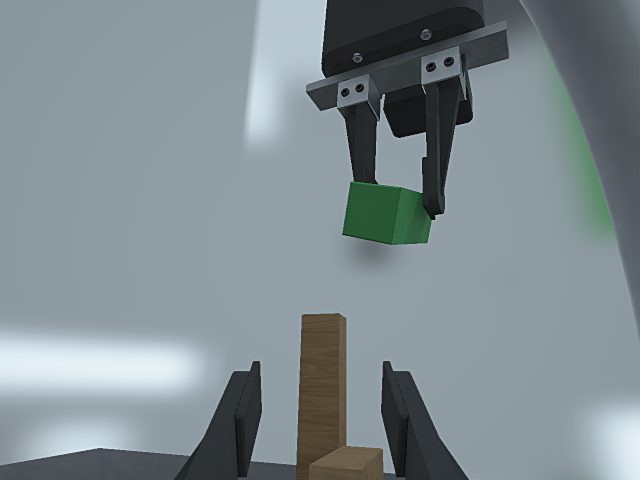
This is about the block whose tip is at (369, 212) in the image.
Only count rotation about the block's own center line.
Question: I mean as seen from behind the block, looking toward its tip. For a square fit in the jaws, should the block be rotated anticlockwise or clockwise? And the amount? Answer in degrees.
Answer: 16.0° clockwise
